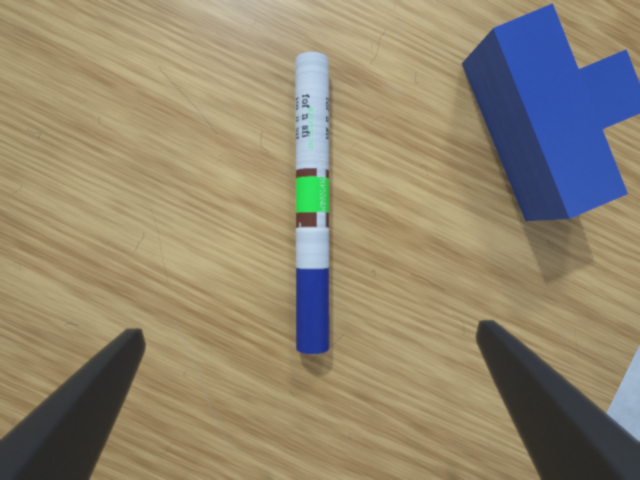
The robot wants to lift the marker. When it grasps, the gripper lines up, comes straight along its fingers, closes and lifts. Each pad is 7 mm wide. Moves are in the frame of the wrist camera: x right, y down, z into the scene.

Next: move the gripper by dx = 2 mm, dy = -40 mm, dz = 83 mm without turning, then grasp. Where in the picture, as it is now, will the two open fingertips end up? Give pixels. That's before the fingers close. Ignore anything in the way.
(229, 208) and (408, 206)

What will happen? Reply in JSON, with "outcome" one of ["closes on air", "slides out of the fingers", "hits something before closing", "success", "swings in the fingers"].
{"outcome": "success"}
